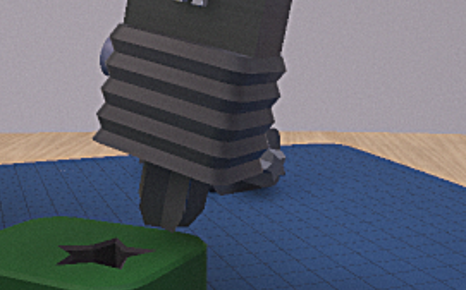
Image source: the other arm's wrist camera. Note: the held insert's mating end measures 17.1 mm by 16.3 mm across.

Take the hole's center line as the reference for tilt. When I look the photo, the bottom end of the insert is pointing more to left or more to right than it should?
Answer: left

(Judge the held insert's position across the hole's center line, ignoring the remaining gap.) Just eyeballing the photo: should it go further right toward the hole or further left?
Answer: It should go further left.

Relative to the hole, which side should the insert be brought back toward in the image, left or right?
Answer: Left

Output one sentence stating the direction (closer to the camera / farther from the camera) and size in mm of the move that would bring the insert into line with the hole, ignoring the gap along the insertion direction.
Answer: Move it 11 mm closer to the camera.

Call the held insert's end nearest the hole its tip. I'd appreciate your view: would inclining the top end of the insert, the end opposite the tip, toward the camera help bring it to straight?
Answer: No
